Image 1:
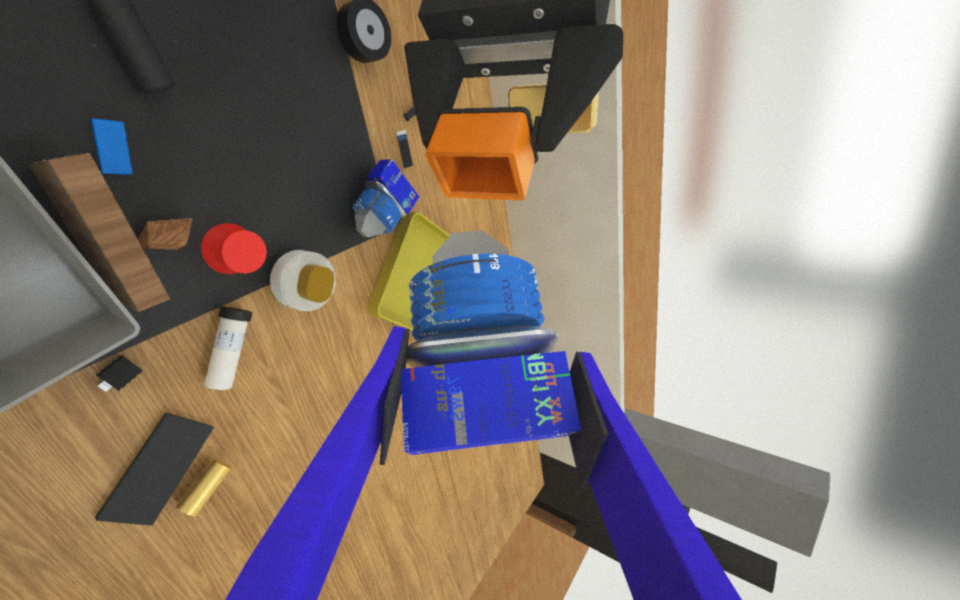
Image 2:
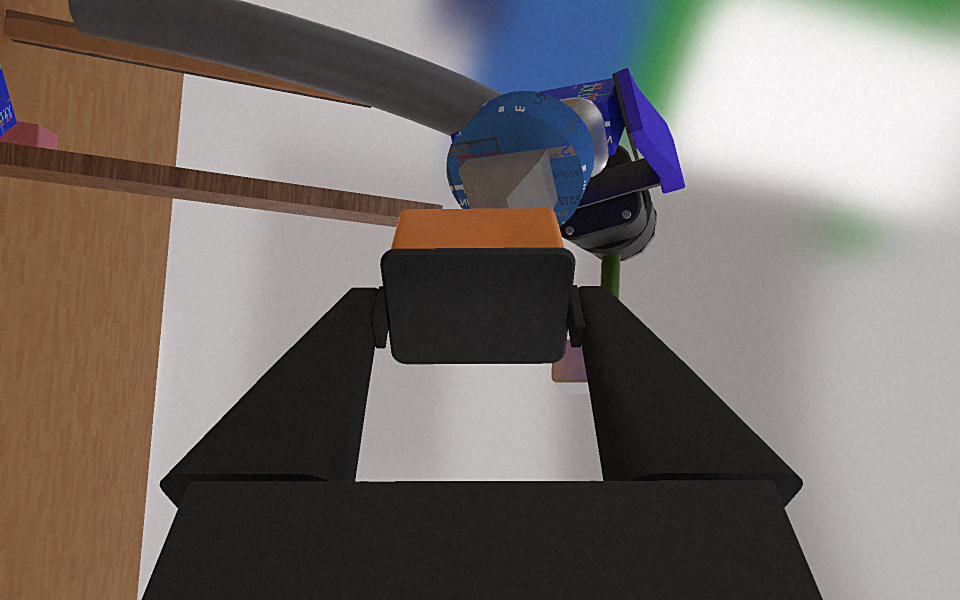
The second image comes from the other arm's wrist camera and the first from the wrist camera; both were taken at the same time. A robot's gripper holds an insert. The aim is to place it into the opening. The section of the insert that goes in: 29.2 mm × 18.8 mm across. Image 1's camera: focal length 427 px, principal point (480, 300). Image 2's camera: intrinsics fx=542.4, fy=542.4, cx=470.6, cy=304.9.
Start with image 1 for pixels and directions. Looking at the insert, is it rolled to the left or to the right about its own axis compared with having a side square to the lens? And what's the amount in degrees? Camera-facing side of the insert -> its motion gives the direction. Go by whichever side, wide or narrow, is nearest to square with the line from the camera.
Right, 3°
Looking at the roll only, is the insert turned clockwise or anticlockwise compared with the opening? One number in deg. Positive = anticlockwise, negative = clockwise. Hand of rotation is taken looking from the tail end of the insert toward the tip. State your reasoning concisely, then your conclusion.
Across its tip, its midline runs from (453, 237) to (481, 235)
Matched to the opening, that would run from (453, 239) to (481, 233)
So it's rolled about 15° clockwise
Answer: -15
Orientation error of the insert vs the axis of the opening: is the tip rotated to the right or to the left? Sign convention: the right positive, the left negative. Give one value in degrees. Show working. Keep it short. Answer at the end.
Tip at (467, 236)
50 mm back along its center line: (481, 353)
If it were straight, that would be at (431, 349)
The difference has a component of 48.5 px to the right
At about 2.72 px/mm, that's 48.5 / 2.72 = 17.8 mm
Its tail end leans asin(17.8 / 50) = 21° that way, so its tip points to the left
Answer: -21
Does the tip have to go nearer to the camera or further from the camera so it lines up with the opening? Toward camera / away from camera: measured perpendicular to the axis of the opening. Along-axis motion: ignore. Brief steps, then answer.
Image 1: tip at (467, 236), opening at (476, 177)
Image 2: tip at (492, 210), opening at (477, 259)
Let g be the gap along the axis, d the offset away from image 1's camera, and s the offset to the right in image 1
s ≈ 4.1 mm
In image 1 it looks 23.3 mm out along the axis: 0.79 g + 0.62 d - 0.01 s = 23.3
In image 2 it looks 4.8 mm across the axis (right is positive): -0.44 d + 0.9 s = 4.8
Solving: g = 31.5 mm, d = -2.5 mm
Answer: Further
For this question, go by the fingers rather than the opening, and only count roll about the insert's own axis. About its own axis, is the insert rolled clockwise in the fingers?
No
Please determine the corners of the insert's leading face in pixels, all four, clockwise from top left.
(452, 232), (481, 230), (481, 239), (453, 242)
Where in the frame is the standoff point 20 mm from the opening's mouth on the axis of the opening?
(464, 213)
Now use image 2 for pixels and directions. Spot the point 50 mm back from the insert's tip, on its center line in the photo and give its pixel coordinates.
(534, 144)
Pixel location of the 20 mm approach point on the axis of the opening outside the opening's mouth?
(477, 225)
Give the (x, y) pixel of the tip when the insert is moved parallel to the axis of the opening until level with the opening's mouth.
(495, 260)
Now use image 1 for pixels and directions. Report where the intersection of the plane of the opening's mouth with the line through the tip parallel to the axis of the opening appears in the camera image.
(486, 176)
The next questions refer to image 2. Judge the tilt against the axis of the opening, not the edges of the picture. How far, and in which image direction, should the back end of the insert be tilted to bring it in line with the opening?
20° to the left
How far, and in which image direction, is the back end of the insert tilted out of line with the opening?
20° to the right
